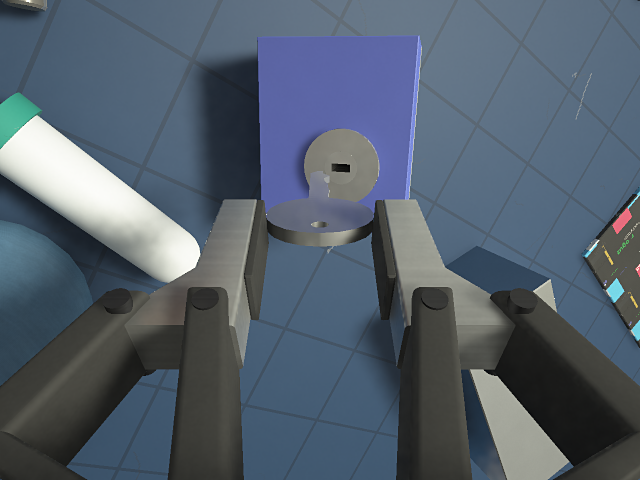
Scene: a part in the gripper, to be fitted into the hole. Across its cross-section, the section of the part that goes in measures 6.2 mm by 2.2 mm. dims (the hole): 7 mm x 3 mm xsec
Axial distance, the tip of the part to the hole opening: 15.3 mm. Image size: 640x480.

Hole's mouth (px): (340, 167)
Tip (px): (319, 174)
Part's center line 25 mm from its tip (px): (319, 195)
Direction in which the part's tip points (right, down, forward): [0.00, -0.38, 0.92]
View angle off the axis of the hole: 14.0 degrees
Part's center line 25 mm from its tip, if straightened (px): (299, 188)
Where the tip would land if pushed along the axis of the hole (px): (329, 167)
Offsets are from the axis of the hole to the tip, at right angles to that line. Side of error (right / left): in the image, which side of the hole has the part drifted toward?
Left
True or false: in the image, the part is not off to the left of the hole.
False
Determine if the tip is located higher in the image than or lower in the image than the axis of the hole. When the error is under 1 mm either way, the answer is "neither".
neither
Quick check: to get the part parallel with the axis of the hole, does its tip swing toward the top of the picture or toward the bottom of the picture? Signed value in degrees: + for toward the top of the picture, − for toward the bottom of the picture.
-4.0
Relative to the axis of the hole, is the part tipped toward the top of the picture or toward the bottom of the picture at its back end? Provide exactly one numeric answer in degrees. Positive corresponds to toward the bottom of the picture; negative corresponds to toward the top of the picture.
4.0
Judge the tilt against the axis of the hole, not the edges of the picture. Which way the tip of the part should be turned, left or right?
It should be turned to the right.
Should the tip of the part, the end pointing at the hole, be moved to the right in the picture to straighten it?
Yes
